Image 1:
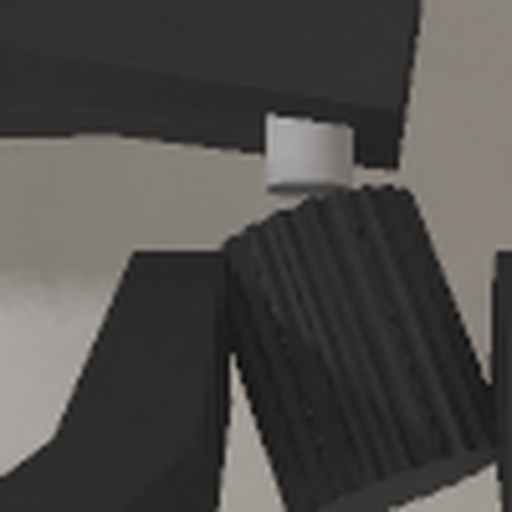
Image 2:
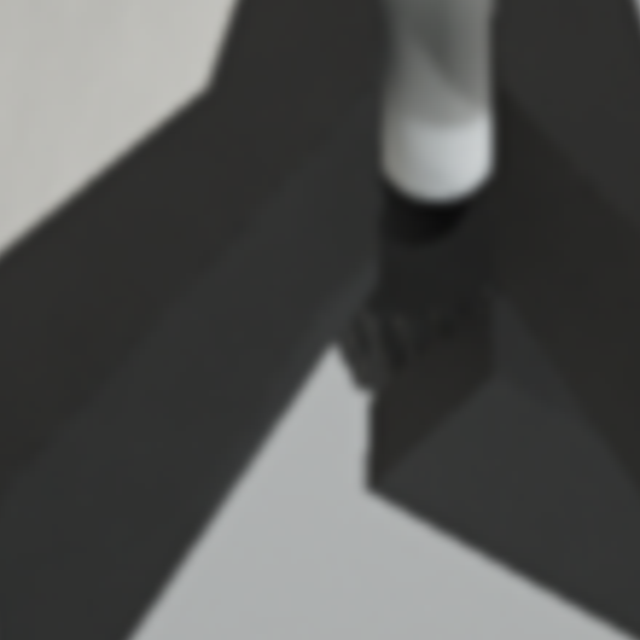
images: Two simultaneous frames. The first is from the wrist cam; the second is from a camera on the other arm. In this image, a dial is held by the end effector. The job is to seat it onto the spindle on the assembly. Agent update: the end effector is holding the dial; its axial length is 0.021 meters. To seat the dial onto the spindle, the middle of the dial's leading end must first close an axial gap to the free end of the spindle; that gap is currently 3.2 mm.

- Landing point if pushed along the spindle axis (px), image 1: (309, 193)
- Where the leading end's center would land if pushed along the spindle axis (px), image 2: (417, 159)
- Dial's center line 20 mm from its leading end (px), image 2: (447, 312)
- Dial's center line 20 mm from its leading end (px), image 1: (399, 481)

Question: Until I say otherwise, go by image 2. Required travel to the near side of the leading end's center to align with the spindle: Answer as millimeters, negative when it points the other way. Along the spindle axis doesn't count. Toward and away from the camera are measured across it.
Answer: 0

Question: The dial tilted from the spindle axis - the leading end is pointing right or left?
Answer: Left

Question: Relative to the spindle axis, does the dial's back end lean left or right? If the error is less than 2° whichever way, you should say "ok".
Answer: Right
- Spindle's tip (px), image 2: (436, 159)

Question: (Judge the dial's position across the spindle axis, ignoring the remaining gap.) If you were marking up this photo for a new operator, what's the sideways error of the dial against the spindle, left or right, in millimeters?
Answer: Left, 1 mm

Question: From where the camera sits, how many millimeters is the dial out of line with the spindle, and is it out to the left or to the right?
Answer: 1 mm, to the left
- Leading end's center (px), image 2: (417, 195)

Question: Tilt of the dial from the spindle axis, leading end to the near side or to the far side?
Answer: Near side

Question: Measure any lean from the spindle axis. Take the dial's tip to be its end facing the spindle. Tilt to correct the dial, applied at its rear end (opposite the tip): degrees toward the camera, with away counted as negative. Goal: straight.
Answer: 20.1°
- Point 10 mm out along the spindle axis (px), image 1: (307, 320)
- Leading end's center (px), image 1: (308, 234)
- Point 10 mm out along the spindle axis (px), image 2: (436, 268)
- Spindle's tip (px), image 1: (308, 189)
